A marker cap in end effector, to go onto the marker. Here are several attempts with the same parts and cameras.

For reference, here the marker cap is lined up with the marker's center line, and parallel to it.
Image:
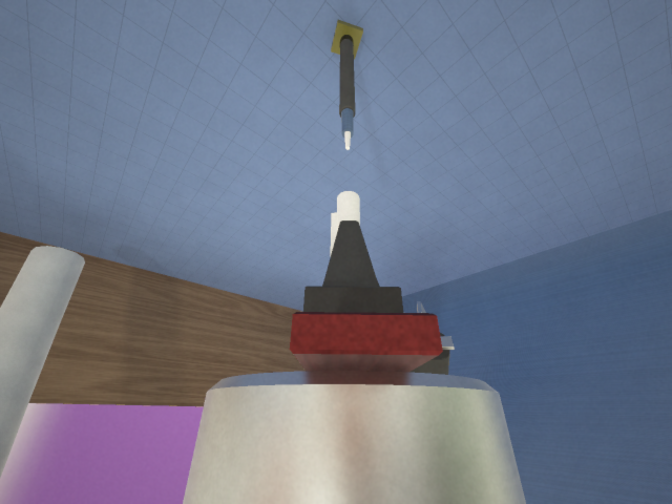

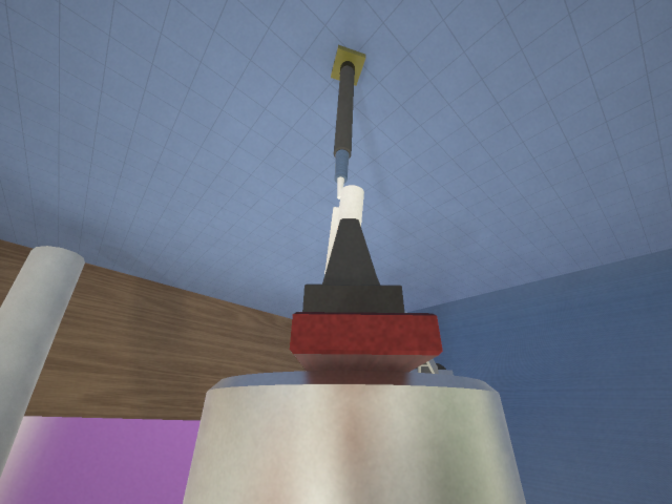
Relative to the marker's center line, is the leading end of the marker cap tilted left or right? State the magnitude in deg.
right, 3°
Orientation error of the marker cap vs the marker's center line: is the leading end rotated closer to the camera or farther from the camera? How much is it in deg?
closer, 10°
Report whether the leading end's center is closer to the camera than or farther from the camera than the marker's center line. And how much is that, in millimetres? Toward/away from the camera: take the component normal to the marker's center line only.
closer, 6 mm

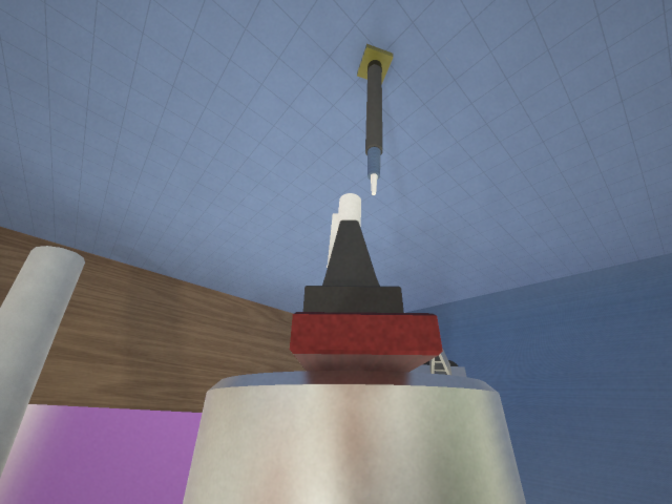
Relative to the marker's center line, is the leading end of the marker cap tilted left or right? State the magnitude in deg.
0°
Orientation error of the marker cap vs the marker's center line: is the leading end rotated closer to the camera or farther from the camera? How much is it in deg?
farther, 4°
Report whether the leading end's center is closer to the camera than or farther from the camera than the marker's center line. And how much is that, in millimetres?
closer, 2 mm

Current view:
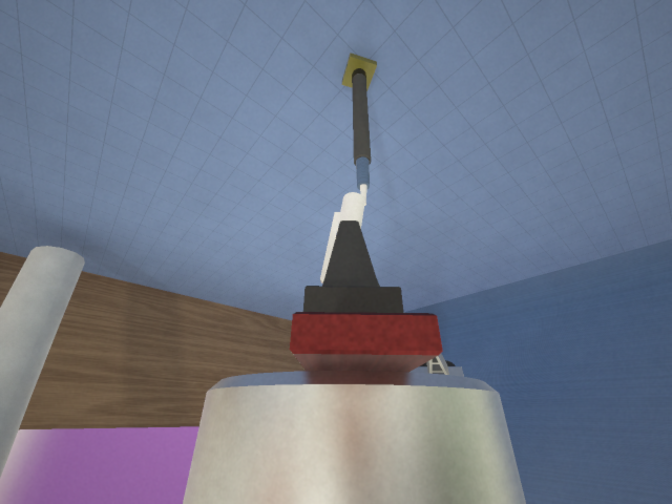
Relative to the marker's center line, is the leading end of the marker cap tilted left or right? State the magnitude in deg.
right, 8°
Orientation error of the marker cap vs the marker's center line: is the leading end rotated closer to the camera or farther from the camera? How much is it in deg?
farther, 2°
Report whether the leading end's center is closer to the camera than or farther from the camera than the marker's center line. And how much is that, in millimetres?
closer, 5 mm

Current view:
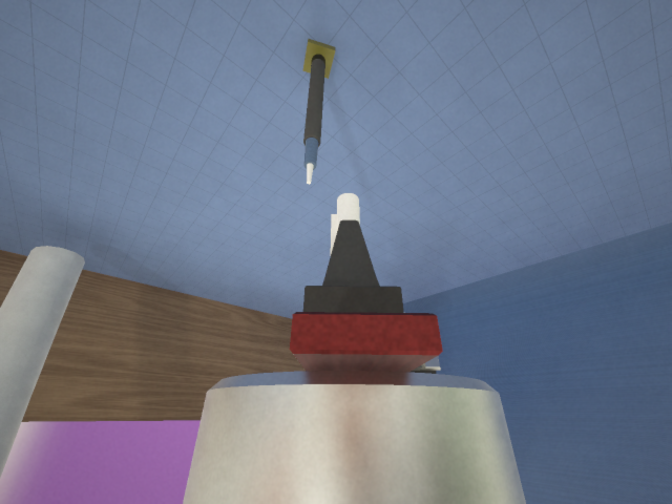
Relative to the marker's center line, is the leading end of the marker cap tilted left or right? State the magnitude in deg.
0°
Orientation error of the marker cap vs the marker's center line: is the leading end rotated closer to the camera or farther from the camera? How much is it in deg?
farther, 3°
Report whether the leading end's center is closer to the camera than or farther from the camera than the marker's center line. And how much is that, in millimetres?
closer, 1 mm

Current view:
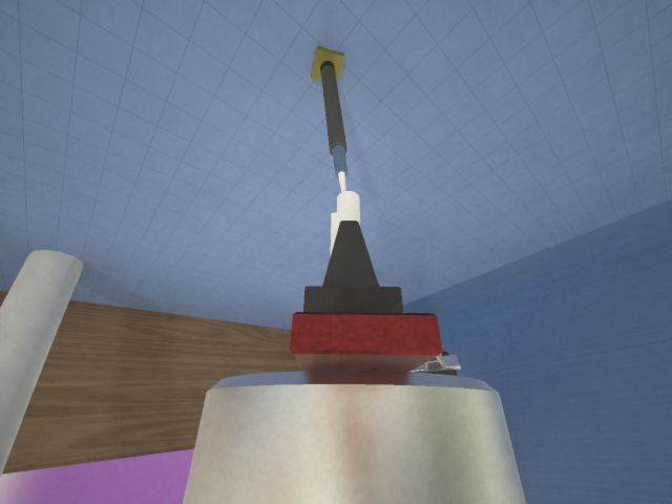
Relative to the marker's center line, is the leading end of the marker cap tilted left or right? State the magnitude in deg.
right, 6°
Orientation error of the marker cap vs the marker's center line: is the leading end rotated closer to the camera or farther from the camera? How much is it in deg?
0°

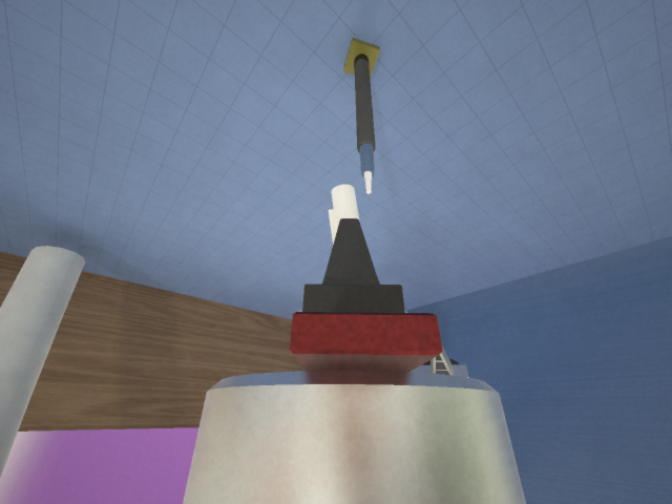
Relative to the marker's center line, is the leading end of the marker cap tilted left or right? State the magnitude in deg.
left, 7°
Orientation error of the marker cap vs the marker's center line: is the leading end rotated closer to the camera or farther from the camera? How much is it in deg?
closer, 13°
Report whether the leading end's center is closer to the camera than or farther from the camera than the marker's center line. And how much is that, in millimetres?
closer, 3 mm
